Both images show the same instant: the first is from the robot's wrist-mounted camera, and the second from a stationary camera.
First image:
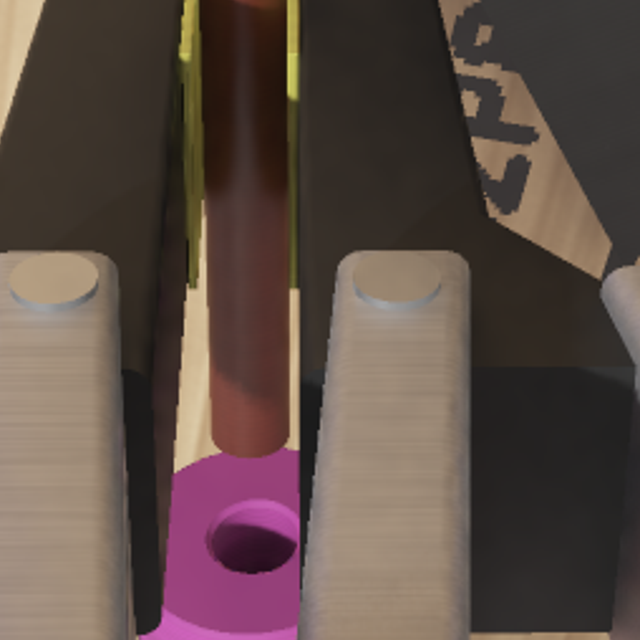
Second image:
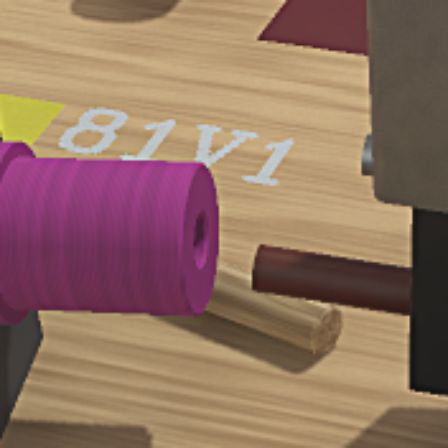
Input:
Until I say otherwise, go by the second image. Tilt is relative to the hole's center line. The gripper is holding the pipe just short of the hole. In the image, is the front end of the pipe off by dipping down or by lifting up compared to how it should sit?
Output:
up
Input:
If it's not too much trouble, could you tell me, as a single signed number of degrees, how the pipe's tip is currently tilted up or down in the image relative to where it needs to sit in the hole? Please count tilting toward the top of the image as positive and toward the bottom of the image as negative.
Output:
+7°
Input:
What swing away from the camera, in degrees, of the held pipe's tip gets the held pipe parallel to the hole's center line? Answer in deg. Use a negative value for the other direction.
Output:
2
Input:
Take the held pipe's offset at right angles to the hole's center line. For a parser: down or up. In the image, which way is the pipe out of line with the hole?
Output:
down
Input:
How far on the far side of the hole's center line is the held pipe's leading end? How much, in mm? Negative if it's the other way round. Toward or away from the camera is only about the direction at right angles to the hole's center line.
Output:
2.9
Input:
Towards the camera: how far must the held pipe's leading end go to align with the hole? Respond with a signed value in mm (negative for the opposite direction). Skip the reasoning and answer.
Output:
2.9
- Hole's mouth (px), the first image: (254, 536)
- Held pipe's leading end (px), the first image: (250, 432)
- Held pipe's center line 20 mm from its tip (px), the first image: (247, 215)
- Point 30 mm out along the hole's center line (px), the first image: (225, 239)
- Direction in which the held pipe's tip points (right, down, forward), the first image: [-0.01, 0.86, 0.51]
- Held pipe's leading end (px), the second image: (257, 267)
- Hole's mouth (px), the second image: (201, 239)
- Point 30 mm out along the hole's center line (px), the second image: (435, 247)
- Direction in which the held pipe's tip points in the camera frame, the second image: [-0.97, -0.15, 0.19]
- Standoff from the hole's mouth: 6.8 mm
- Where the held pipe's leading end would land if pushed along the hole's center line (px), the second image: (205, 265)
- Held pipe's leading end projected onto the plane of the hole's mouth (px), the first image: (256, 493)
